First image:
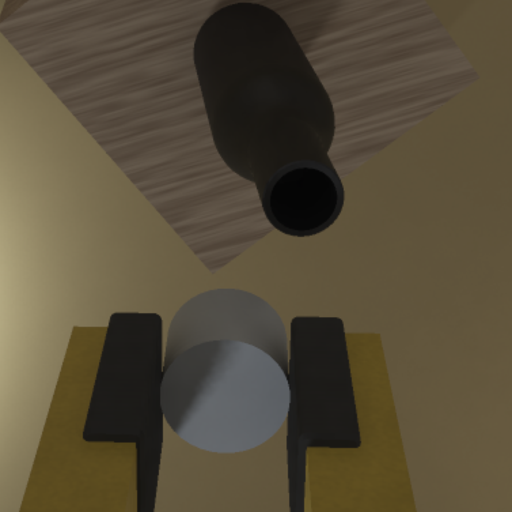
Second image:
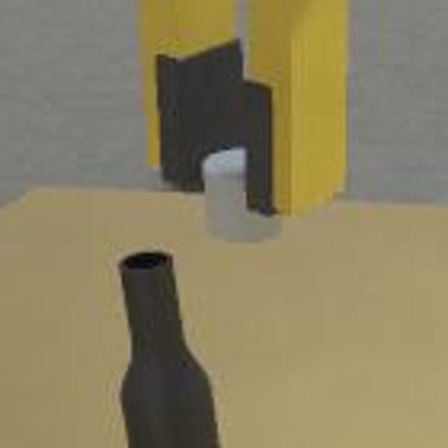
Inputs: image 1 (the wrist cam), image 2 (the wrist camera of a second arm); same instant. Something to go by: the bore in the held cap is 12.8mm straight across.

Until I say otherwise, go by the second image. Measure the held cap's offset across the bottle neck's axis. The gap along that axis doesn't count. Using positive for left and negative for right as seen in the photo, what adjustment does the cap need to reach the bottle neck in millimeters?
+21.6 mm
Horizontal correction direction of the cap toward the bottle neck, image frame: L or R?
L
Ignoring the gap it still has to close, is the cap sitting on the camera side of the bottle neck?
No
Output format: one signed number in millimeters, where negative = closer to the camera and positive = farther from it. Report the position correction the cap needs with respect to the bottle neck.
-6.6
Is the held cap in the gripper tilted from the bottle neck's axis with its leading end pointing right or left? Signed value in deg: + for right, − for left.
-5
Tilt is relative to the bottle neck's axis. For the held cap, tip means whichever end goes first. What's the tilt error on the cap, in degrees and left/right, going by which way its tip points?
5° left
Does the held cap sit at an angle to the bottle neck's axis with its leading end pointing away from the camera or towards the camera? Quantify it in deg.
5 degrees away
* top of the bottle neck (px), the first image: (303, 199)
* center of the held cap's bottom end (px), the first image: (227, 341)
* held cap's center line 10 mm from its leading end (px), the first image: (225, 379)
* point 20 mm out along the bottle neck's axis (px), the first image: (329, 263)
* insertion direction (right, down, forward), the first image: [-0.09, -0.34, 0.94]
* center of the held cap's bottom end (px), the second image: (245, 227)
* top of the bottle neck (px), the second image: (145, 260)
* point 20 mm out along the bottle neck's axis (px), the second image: (130, 167)
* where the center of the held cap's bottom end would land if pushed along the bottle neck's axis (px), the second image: (246, 236)
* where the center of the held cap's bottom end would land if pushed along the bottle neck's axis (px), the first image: (225, 333)
